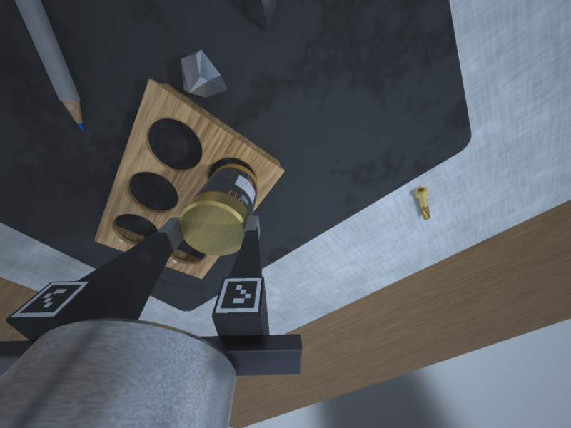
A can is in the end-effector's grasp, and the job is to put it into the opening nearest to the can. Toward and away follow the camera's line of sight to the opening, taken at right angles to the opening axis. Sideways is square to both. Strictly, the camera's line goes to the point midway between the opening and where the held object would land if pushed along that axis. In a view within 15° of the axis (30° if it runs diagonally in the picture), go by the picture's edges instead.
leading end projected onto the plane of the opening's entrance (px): [236, 182]
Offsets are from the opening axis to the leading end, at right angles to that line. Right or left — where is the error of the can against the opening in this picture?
Right
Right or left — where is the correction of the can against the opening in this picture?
Left
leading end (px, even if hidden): [235, 185]
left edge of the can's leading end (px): [214, 178]
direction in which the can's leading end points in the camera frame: [-0.02, -0.52, 0.85]
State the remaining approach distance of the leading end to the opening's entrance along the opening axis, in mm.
Hard to tell from this far: probably 0 to 23 mm. A closer look would help.
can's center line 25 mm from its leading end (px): [230, 195]
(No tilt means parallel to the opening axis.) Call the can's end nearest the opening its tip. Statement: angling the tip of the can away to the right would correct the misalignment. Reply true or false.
false
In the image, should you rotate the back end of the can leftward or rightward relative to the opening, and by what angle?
Rightward, 4°
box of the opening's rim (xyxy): [207, 158, 255, 201]
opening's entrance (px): [232, 181]
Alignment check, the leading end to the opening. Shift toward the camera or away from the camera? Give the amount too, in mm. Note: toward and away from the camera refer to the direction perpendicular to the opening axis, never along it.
0.2 mm toward
